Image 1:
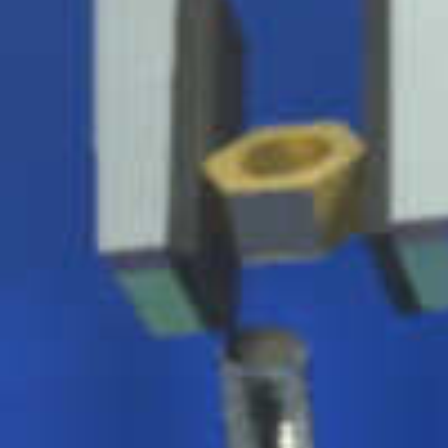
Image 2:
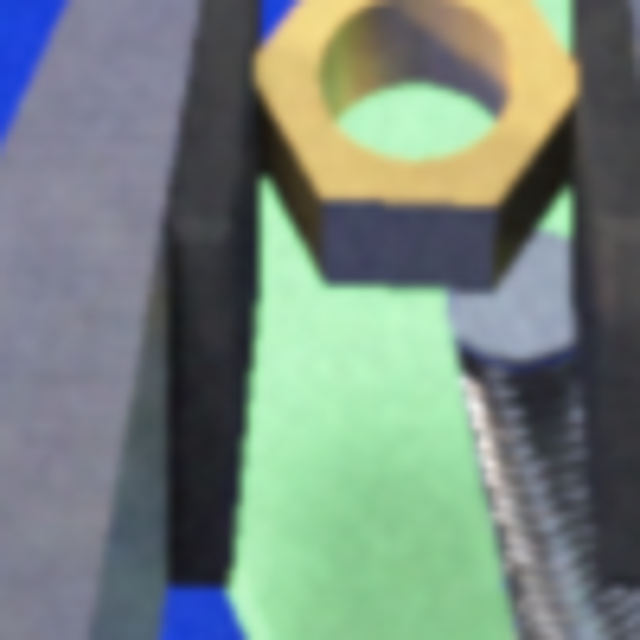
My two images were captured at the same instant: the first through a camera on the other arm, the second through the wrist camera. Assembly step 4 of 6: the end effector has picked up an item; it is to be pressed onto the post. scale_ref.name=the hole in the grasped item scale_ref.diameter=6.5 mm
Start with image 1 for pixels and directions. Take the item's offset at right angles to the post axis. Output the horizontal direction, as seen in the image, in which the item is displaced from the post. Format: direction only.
right
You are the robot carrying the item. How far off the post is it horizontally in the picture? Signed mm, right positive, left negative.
+2.9 mm
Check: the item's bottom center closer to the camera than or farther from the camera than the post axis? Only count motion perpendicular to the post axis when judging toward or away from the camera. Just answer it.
farther
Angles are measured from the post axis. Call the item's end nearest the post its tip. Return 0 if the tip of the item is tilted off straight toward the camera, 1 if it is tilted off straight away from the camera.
0
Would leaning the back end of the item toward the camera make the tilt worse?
No
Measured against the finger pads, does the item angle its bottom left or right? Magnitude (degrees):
0°
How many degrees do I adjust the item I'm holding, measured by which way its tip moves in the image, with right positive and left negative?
-7°
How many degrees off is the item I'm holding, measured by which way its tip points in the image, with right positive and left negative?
7°
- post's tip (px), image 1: (262, 348)
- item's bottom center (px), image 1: (298, 228)
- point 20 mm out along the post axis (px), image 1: (243, 82)
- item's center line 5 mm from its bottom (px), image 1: (284, 157)
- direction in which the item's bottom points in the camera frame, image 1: [0.16, 0.86, 0.49]
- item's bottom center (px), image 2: (416, 168)
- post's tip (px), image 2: (526, 292)
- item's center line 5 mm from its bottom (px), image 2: (416, 75)
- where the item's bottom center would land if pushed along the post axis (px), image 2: (453, 339)
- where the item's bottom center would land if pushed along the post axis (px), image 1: (305, 335)
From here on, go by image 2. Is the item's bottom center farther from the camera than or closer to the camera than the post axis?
closer
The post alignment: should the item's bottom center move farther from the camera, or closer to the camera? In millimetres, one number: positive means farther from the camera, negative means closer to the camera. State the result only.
1.2
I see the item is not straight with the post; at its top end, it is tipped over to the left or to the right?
It is tipped to the right.
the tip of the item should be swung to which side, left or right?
right
